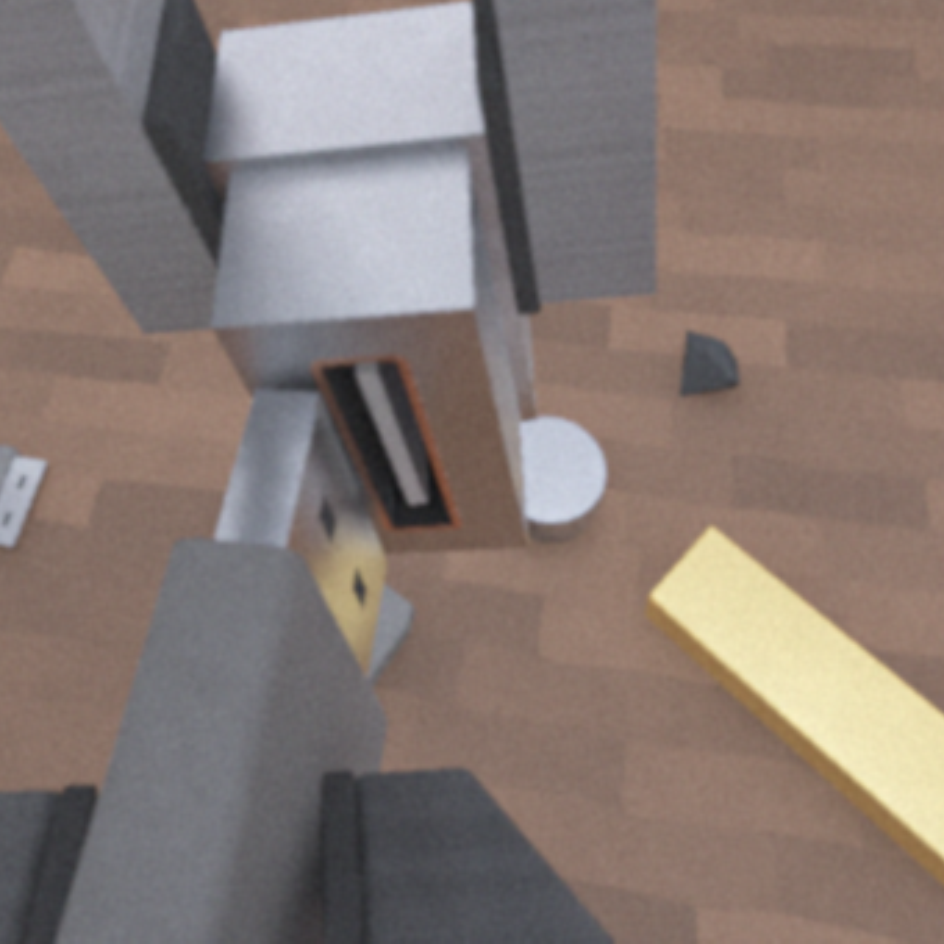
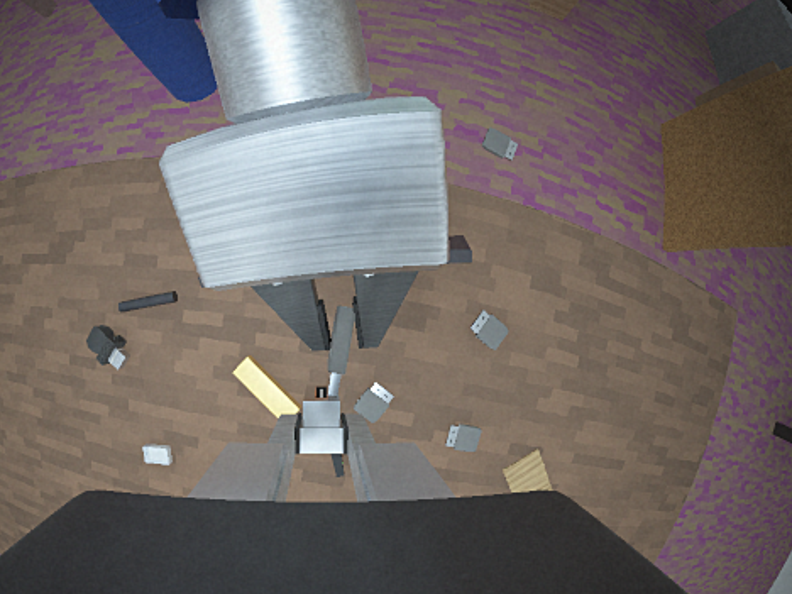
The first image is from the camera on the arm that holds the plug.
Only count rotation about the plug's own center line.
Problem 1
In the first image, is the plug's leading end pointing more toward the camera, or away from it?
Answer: Away
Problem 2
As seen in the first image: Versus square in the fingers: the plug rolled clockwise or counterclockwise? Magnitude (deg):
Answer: 11° counterclockwise
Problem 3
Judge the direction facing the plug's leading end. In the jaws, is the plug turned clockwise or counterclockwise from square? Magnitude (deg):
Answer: 11° clockwise
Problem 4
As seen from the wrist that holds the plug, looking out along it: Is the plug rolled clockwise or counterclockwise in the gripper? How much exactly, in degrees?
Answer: 11° counterclockwise
